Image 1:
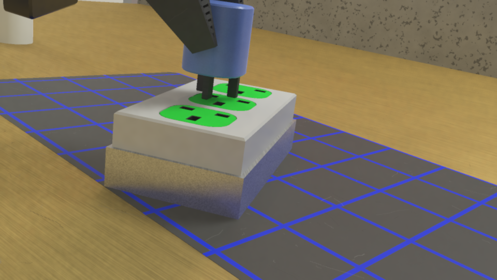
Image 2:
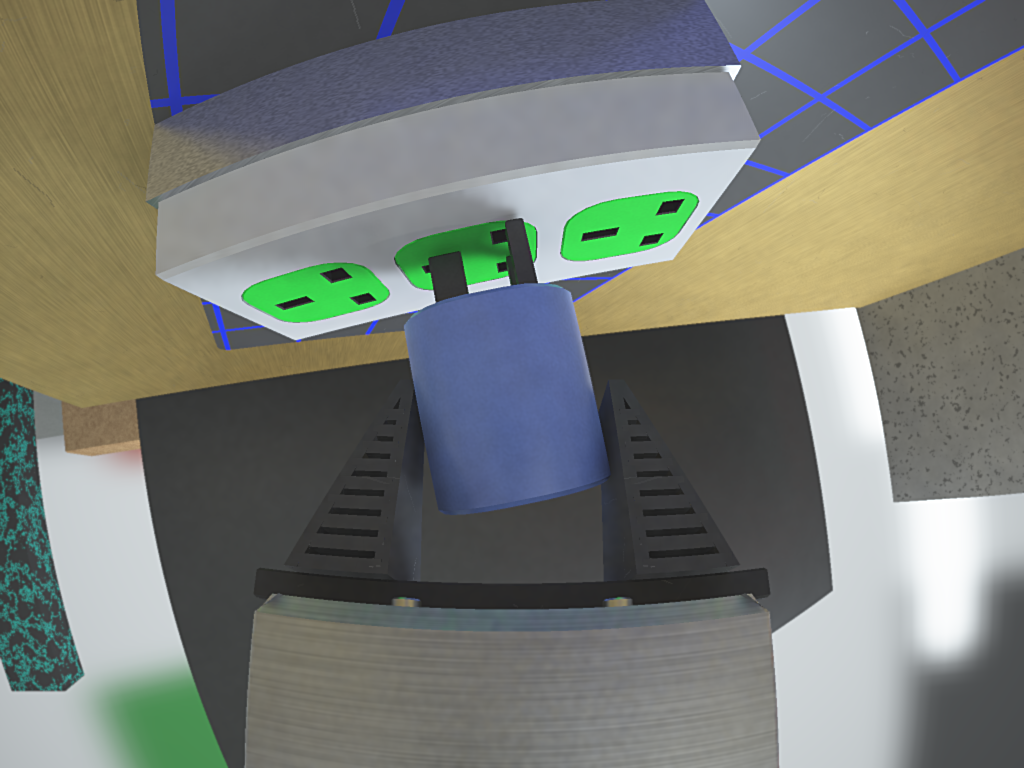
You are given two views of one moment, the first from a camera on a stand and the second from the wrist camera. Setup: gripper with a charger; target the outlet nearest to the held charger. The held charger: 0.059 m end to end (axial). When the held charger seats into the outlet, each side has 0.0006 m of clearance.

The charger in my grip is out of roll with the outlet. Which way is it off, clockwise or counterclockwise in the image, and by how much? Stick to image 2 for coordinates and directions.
Clockwise, by 2°.
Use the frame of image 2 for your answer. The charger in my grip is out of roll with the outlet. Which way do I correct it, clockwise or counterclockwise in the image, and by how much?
Counterclockwise, by 2°.
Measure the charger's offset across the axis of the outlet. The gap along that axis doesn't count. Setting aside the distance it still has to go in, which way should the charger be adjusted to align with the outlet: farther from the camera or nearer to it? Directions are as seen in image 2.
Farther
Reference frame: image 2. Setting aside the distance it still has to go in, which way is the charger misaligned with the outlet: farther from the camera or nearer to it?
Nearer
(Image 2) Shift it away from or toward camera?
Away
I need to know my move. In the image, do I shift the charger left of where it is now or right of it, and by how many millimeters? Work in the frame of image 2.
Left of it, 1.7 mm
